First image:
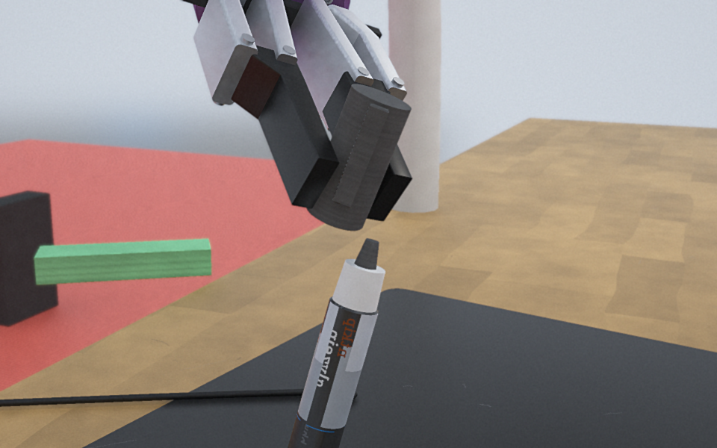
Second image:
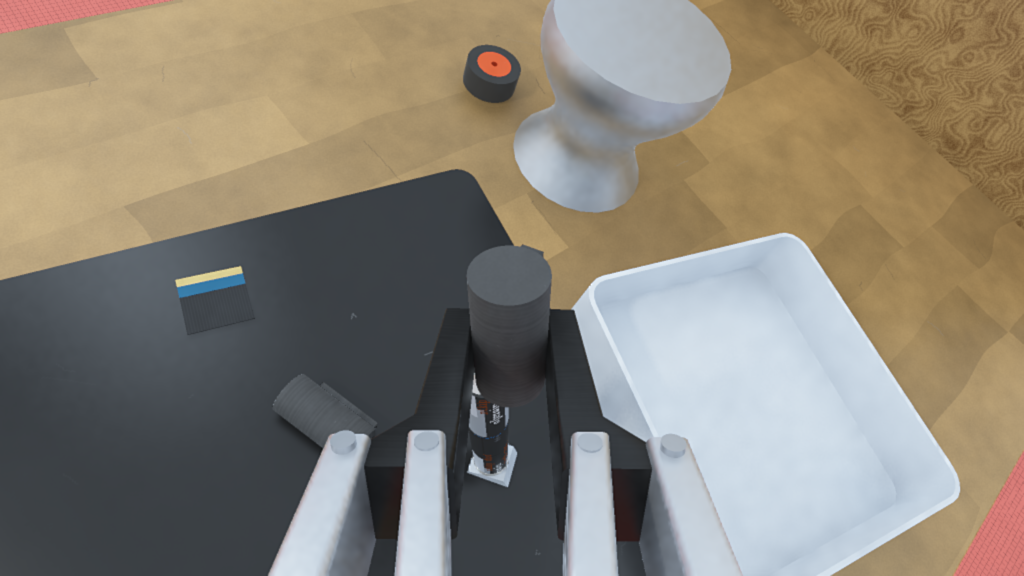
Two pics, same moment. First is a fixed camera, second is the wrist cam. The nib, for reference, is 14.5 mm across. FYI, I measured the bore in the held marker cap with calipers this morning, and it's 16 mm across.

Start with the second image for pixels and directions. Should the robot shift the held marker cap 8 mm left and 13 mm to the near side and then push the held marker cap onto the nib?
Not yet. That move goes the wrong way. Swing the held marker cap's back end 11 deg to the near side, pivoting on its leading end. Shift the held marker cap 8 mm left and 13 mm to the far side. Then guide it straight on.
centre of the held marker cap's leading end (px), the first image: (334, 216)
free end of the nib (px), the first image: (372, 240)
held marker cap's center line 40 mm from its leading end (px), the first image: (380, 99)
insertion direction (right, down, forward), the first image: [-0.27, 0.95, 0.17]
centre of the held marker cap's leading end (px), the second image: (510, 378)
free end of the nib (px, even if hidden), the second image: (481, 344)
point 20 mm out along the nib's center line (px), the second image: (478, 309)
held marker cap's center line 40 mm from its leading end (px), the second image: (509, 277)
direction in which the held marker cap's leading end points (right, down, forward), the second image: [0.00, 0.69, 0.72]
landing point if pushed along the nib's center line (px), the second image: (510, 382)
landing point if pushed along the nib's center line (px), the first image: (331, 225)
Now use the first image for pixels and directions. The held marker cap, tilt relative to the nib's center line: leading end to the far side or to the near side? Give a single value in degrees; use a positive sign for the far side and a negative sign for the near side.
+9
